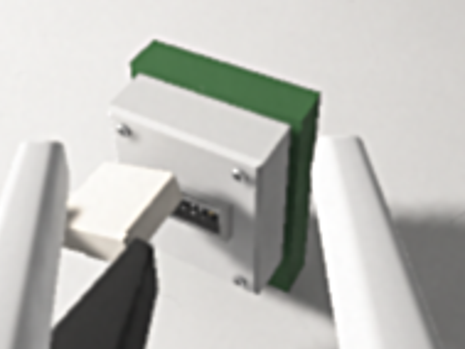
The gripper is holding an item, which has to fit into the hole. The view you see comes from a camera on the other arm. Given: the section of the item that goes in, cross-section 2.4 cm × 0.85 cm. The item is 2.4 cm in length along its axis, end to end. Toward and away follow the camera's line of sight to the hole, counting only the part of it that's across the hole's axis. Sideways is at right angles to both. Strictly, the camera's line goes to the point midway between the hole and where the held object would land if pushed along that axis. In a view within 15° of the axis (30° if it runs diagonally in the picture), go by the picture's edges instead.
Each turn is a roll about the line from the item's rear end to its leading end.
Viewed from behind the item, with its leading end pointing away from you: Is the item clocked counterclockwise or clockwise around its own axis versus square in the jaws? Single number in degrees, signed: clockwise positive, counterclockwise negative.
-16
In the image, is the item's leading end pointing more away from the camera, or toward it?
Away
